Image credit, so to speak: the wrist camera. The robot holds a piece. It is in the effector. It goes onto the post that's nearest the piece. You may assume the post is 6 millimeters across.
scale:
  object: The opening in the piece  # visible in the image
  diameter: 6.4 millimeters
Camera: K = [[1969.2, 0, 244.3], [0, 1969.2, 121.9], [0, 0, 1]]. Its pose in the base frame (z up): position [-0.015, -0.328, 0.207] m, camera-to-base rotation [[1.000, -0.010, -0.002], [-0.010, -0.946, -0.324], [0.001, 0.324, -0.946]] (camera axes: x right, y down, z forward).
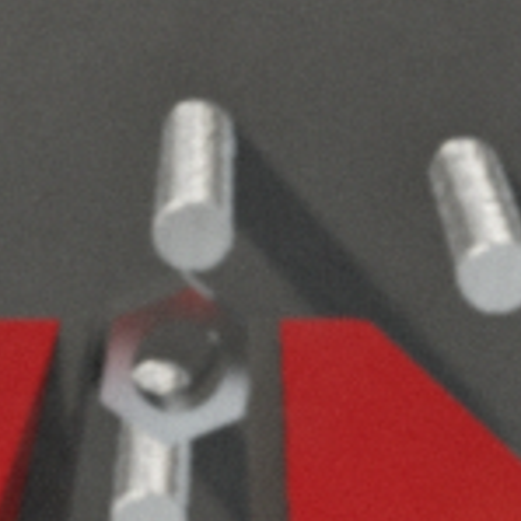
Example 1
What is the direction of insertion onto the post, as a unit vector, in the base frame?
[0.00, 0.00, -1.00]
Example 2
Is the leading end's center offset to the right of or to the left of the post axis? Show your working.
Leading end at [165, 345], post at [192, 236]
Gap along the axis ≈ 13.4 mm
Pushed straight on, it lands at [172, 268]
Its miss has a component of 17.7 px left
Scale that way ≈ 13.44 px/mm
Offset = 17.7 / 13.44 = 1.3 mm
=> Left
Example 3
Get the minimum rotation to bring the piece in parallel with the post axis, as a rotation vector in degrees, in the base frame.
[8, -12, 0]
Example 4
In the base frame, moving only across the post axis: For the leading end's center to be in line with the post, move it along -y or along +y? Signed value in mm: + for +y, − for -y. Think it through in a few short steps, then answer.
Move right ≈ 1.3 mm, along [1.00, -0.09, 0.00]
Move to the far side ≈ -2.7 mm, along [-0.09, -1.00, 0.00]
y: 1.3 × -0.09 + -2.7 × -1.0 = 2.6 mm
=> 2.6
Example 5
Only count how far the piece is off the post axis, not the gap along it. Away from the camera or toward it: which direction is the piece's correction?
Toward the camera.
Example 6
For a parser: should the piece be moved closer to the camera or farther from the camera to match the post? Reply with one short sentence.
It should be moved closer to the camera.
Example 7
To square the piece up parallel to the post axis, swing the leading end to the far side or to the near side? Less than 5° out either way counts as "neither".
Near side
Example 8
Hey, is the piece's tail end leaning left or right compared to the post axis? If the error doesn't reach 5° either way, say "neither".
Right
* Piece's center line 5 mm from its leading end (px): [178, 367]
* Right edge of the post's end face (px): [231, 238]
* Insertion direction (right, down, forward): [0.00, -0.32, 0.95]
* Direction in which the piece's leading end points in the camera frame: [-0.21, -0.17, 0.96]
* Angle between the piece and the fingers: 14°
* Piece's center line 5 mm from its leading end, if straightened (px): [163, 378]
